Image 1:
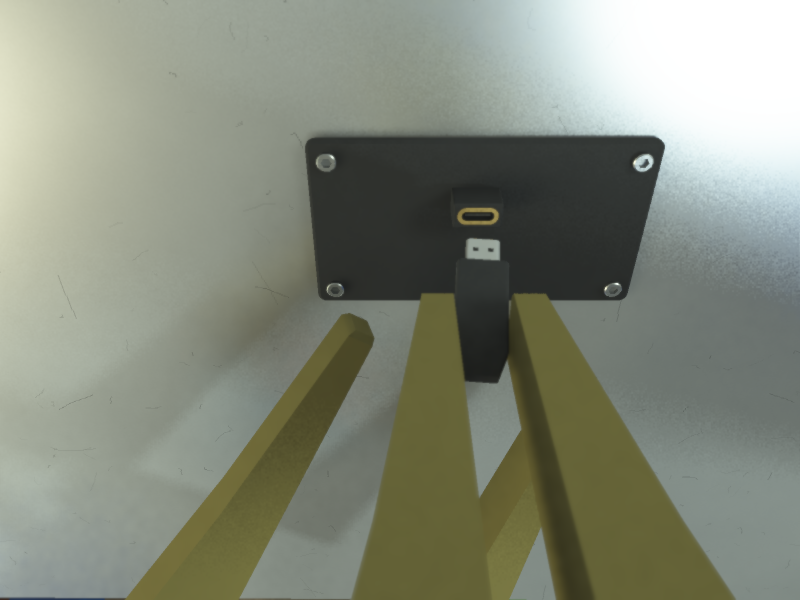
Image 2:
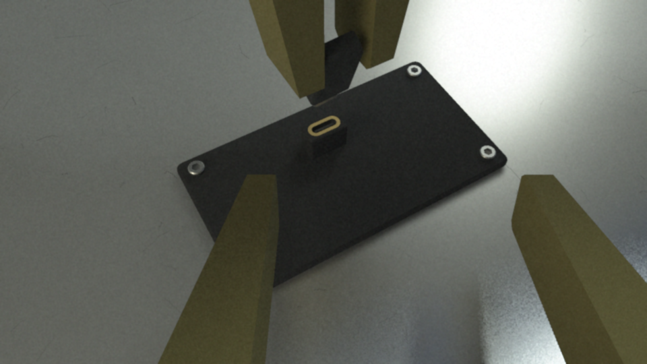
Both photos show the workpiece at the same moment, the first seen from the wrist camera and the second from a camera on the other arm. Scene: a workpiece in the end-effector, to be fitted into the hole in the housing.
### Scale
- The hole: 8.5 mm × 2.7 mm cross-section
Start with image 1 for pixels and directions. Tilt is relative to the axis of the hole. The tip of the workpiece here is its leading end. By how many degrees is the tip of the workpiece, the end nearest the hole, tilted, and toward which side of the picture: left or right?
10.0° to the right

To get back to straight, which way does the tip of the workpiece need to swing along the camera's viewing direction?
Away from the camera

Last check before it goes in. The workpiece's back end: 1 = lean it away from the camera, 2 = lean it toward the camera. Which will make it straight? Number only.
2

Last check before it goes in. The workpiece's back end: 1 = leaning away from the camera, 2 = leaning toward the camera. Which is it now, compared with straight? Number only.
1
